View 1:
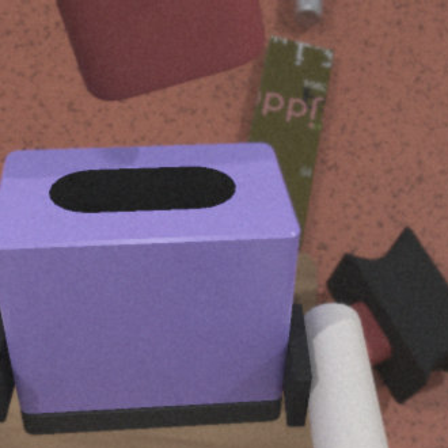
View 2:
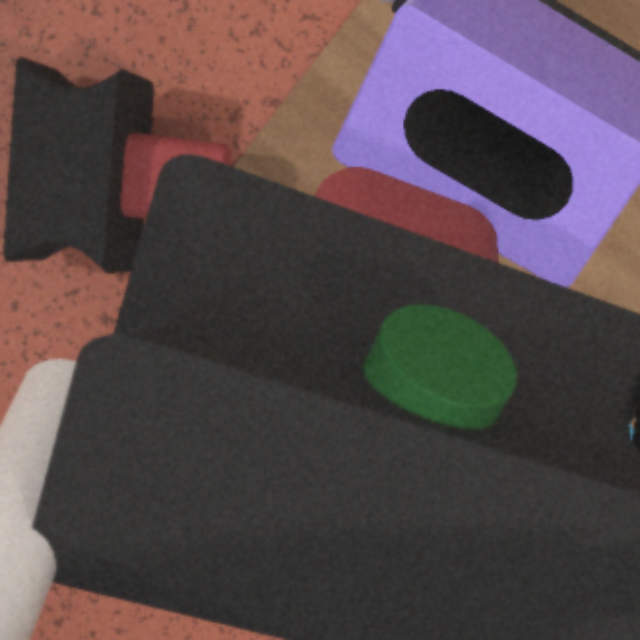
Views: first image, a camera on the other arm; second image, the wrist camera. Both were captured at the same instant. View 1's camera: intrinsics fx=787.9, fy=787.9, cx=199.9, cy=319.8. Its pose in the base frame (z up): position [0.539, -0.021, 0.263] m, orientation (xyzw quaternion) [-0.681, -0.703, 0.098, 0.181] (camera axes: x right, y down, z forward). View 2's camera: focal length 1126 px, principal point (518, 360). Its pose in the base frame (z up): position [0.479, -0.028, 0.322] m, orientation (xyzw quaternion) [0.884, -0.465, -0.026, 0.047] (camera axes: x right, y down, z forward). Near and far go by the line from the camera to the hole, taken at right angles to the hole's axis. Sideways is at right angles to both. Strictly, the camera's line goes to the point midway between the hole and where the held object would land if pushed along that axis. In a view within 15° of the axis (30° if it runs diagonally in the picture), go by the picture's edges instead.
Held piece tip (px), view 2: (407, 219)
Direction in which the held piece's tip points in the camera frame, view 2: [-0.03, -0.63, 0.78]
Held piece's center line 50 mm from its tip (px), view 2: (377, 535)
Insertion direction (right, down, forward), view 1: [-0.01, 0.77, 0.64]
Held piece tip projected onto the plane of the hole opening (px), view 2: (433, 177)
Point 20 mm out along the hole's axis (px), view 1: (136, 25)
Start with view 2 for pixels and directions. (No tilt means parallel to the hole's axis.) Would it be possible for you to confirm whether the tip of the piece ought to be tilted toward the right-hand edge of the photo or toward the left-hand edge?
It ought to be tilted toward the right-hand edge.
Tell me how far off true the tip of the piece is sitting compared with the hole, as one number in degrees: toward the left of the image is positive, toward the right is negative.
13°
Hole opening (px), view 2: (488, 156)
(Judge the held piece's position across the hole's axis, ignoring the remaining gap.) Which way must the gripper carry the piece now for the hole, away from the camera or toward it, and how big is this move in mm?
Toward the camera, 6 mm.
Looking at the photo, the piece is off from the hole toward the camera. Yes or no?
No
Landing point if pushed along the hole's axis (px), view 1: (177, 162)
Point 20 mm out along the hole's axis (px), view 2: (451, 225)
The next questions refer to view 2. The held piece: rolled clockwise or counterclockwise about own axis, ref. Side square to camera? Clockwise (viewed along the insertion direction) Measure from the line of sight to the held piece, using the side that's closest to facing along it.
Clockwise
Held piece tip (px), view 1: (176, 68)
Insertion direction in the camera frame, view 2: [0.18, -0.53, 0.83]
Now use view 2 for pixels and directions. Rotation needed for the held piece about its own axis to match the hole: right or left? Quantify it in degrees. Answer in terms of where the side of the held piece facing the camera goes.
Right, 4 degrees
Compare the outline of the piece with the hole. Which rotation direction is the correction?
Clockwise
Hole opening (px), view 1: (143, 188)
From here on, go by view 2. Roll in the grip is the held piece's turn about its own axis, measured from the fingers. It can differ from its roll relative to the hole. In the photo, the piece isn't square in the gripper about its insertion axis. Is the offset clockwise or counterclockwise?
Clockwise
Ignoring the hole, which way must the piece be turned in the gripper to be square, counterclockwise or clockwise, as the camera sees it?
It must be turned counterclockwise in the gripper.
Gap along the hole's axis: 13 mm
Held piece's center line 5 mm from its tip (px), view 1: (166, 28)
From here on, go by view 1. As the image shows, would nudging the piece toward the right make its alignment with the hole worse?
Yes
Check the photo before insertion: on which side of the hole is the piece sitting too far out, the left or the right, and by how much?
The right, 4 mm
